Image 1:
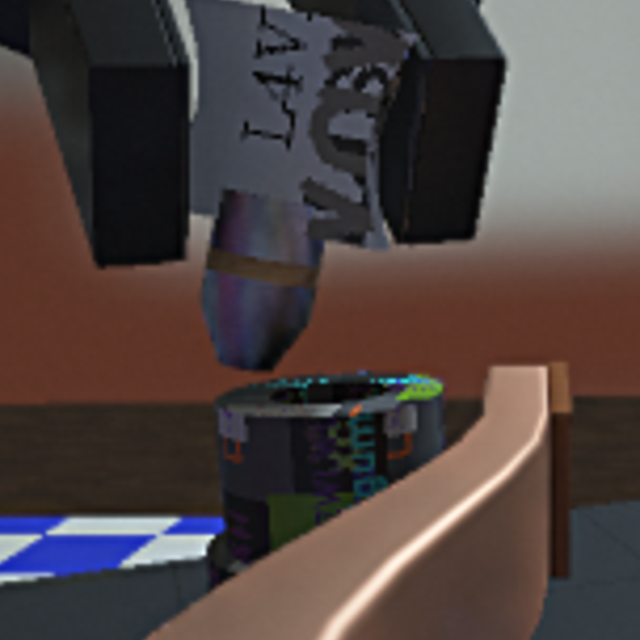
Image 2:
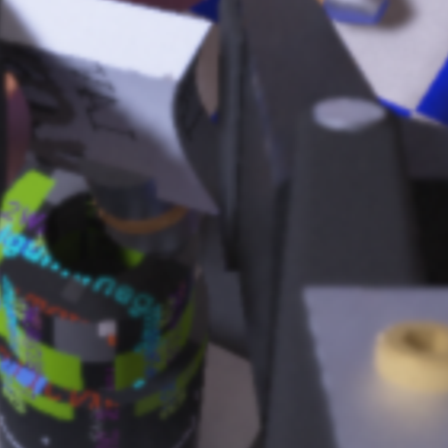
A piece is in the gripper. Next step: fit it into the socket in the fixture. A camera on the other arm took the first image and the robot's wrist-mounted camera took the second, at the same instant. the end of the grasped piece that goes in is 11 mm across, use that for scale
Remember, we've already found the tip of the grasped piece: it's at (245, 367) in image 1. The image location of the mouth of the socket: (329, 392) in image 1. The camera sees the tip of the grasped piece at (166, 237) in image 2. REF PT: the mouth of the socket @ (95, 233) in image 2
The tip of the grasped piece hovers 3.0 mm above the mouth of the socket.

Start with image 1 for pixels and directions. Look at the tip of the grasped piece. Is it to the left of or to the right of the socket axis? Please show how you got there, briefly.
Tip at (245, 367), socket at (329, 392)
Gap along the axis ≈ 3.0 mm
Pushed straight in, it lands at (247, 397)
Its miss has a component of 82.2 px to the left
Scale that way ≈ 10.19 px/mm
Offset = 82.2 / 10.19 = 8.1 mm
Final answer: Left
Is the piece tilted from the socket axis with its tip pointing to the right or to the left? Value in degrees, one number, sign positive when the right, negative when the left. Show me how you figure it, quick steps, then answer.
Tip at (245, 367)
30 mm back along its center line: (299, 64)
If it were straight, that would be at (221, 57)
The difference has a component of 77.2 px to the right
At about 10.59 px/mm, that's 77.2 / 10.59 = 7.3 mm
Its back end leans asin(7.3 / 30) = 14° that way, so its tip points to the left
Final answer: -14
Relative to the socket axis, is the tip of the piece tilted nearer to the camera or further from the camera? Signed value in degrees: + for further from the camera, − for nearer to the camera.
-2
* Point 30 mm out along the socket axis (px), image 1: (309, 86)
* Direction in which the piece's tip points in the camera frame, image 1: [-0.19, 0.98, 0.09]
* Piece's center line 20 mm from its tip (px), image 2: (121, 123)
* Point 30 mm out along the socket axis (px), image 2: (92, 55)
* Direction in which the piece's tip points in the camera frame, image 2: [0.24, 0.64, 0.73]
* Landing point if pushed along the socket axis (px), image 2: (165, 253)
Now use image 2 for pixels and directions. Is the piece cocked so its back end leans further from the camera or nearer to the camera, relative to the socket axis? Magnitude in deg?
1 degree further
